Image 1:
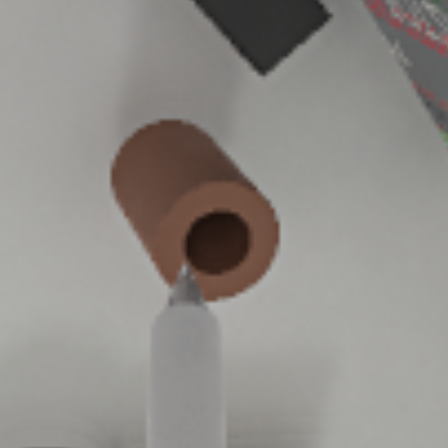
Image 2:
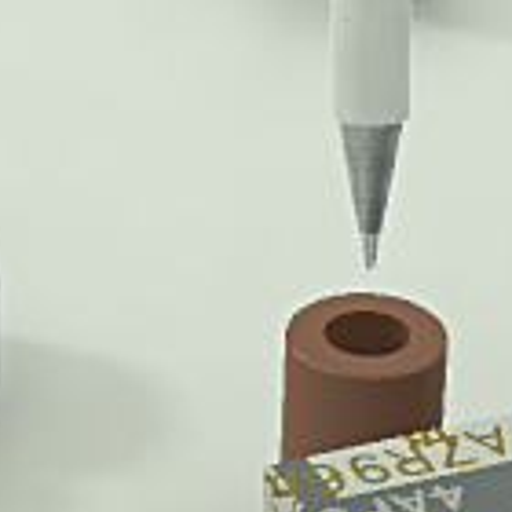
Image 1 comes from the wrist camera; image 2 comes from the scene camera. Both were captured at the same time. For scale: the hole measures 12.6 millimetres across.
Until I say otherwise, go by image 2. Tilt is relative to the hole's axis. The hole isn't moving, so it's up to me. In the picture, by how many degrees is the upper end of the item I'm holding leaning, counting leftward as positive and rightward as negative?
3°
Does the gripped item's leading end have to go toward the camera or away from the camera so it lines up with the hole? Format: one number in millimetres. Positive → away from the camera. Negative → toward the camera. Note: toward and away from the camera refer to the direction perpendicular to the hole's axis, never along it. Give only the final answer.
-8
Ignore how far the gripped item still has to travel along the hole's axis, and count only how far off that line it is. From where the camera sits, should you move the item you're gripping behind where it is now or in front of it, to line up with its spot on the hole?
In front
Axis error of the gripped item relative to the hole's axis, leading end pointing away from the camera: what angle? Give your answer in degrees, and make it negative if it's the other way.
-15
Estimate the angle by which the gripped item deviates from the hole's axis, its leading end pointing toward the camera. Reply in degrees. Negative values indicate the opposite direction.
15
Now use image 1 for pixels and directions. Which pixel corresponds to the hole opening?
(217, 242)
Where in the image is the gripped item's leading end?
(186, 266)
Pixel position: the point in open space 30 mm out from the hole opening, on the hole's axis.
(270, 314)
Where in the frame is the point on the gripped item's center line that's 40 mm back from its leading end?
(186, 396)
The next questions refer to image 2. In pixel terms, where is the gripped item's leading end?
(370, 268)
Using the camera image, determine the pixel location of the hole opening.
(367, 333)
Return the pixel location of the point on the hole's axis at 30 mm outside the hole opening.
(377, 151)
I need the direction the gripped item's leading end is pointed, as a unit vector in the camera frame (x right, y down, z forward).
[0.00, 0.94, 0.33]
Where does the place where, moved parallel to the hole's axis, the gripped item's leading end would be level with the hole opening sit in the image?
(367, 306)
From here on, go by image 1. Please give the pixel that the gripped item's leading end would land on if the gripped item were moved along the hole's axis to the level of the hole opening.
(177, 252)
